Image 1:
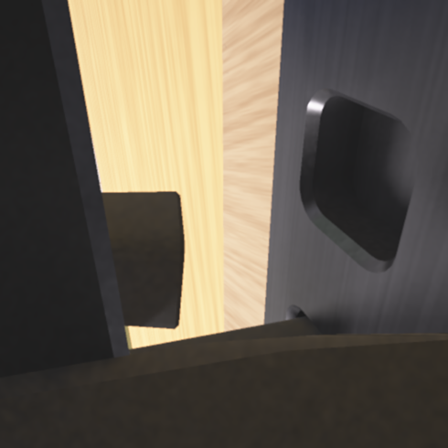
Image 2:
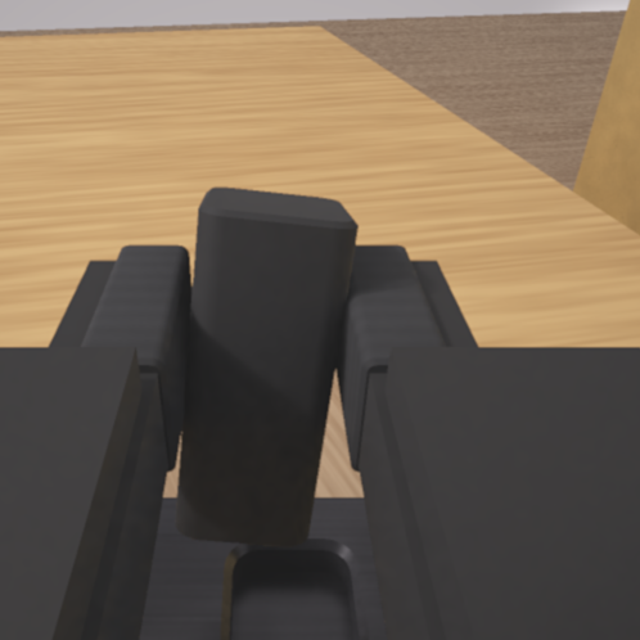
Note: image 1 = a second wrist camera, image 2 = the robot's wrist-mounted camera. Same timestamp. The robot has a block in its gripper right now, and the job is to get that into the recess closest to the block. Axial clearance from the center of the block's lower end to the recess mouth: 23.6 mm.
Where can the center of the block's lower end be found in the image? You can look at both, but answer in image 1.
(179, 259)

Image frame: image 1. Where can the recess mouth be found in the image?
(346, 179)

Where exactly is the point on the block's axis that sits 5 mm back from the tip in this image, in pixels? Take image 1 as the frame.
(146, 258)

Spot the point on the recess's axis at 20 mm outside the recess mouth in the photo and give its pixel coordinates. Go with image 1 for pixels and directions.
(200, 211)

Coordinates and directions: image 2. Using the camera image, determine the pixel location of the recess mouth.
(293, 599)

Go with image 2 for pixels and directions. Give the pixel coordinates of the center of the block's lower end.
(242, 503)

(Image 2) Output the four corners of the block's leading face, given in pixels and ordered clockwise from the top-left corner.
(189, 465), (296, 474), (305, 548), (177, 538)

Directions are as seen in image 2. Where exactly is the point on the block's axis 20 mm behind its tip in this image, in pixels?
(258, 370)

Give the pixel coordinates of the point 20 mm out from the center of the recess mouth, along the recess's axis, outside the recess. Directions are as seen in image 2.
(296, 518)

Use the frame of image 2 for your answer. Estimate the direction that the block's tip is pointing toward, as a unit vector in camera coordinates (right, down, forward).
[-0.11, 0.94, 0.33]

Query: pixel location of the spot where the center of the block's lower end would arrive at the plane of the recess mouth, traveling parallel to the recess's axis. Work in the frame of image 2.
(245, 602)

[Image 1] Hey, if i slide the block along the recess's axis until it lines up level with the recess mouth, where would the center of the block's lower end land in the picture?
(340, 225)

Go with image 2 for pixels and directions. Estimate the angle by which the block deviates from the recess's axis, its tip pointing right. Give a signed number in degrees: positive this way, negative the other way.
-6

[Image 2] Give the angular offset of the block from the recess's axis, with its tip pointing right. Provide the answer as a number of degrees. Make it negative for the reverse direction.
-6

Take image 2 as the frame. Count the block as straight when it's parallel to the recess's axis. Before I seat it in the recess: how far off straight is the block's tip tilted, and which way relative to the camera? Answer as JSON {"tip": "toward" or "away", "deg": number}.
{"tip": "toward", "deg": 15}

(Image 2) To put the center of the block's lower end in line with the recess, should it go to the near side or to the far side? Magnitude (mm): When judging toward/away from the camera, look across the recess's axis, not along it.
0.6 mm to the far side

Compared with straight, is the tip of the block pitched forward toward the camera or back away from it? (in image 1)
The tip is pitched forward toward the camera.

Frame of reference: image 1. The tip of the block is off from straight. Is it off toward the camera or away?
toward
